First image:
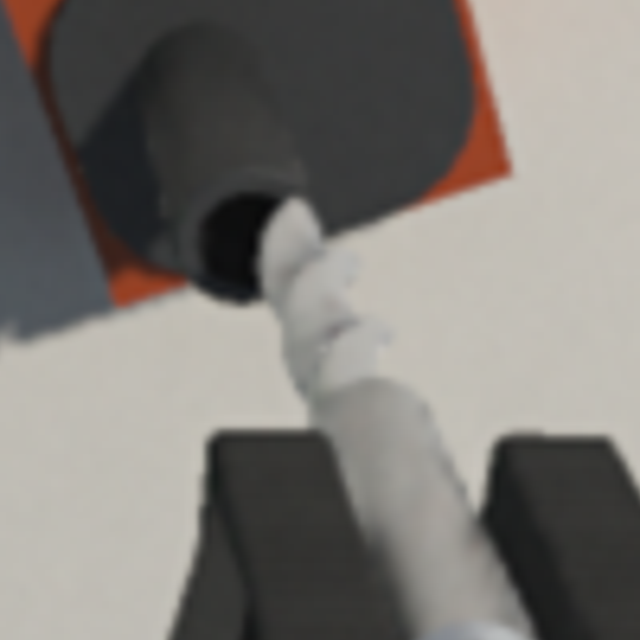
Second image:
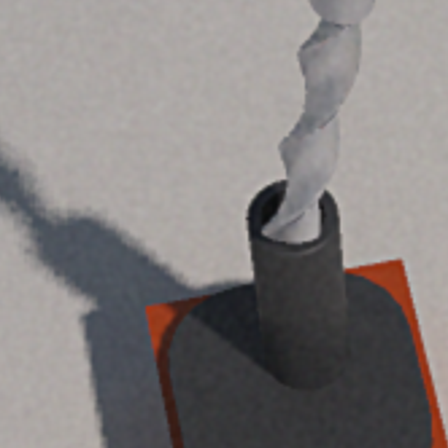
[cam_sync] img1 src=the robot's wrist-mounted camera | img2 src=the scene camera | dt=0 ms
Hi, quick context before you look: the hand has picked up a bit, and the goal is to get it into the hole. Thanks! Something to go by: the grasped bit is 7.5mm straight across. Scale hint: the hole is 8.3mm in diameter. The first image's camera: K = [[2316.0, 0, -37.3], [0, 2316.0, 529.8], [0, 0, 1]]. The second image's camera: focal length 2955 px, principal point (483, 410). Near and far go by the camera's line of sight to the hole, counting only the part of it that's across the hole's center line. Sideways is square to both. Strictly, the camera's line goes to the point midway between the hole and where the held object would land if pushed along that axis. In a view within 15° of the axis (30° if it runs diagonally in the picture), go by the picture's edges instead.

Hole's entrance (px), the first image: (247, 239)
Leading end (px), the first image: (300, 244)
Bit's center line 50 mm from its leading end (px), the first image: (376, 448)
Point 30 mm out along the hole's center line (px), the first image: (303, 414)
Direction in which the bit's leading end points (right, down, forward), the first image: [0.05, -0.36, 0.93]
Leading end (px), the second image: (291, 231)
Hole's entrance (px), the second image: (292, 215)
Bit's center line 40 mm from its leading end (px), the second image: (332, 40)
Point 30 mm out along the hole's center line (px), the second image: (278, 82)
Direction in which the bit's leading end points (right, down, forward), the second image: [-0.18, 0.51, 0.84]
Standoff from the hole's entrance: 2.2 mm
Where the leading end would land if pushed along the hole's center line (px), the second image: (292, 240)
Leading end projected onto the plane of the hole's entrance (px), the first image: (296, 233)

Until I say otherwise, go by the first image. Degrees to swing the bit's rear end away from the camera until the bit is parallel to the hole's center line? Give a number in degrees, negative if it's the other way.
10.5

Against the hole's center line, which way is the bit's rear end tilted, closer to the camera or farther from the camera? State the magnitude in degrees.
Closer, 10.5°

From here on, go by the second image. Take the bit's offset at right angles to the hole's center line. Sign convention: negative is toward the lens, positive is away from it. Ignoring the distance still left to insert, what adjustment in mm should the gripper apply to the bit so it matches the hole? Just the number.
3.9

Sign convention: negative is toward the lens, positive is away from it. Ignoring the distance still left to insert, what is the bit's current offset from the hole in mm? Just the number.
-3.9
